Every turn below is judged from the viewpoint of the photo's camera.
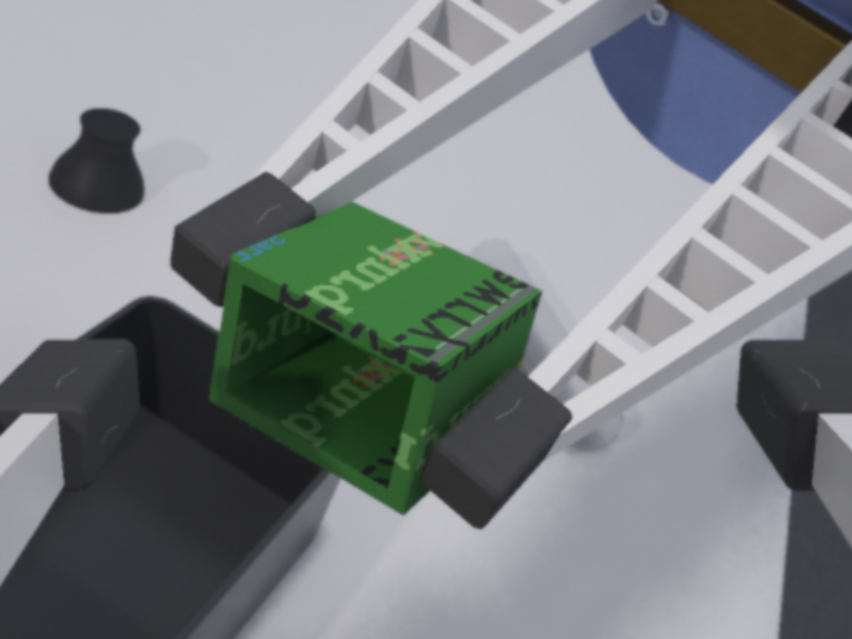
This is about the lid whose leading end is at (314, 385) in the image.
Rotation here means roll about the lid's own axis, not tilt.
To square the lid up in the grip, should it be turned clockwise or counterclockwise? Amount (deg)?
clockwise, 14°
